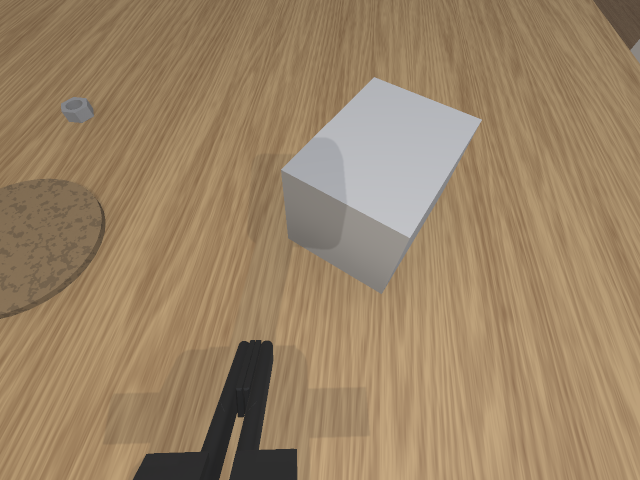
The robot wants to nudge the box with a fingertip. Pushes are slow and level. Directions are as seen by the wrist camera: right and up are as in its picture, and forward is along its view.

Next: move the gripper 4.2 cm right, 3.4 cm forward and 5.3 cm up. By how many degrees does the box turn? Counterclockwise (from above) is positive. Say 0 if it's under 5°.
0

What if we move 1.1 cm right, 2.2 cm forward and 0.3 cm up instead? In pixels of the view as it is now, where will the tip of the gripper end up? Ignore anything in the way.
(289, 327)
